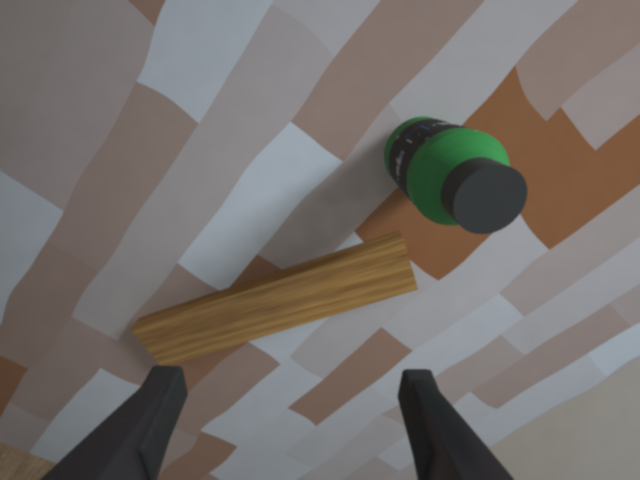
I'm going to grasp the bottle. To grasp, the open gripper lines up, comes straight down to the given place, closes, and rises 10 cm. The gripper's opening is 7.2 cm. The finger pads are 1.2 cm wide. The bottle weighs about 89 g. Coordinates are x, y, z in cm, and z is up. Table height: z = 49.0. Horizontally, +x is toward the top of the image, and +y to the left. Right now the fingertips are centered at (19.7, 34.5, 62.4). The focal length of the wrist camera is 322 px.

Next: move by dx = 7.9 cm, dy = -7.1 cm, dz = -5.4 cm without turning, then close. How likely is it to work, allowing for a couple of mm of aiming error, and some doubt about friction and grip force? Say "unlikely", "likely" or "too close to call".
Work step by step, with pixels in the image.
Open fingertips: (385, 115) and (569, 121)
Their height above the table: 8.0 cm
Way in: clear.
Between the pads: nothing. They close 0.9 cm to the side of it.
Answer: unlikely

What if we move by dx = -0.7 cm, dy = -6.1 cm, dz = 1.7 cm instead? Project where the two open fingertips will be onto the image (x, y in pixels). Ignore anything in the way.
(373, 443) and (607, 445)

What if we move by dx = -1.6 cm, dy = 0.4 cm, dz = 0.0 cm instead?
(181, 412) and (382, 414)

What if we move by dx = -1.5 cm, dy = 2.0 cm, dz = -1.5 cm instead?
(156, 377) and (337, 379)

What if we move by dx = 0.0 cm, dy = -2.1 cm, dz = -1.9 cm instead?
(258, 340) and (441, 343)
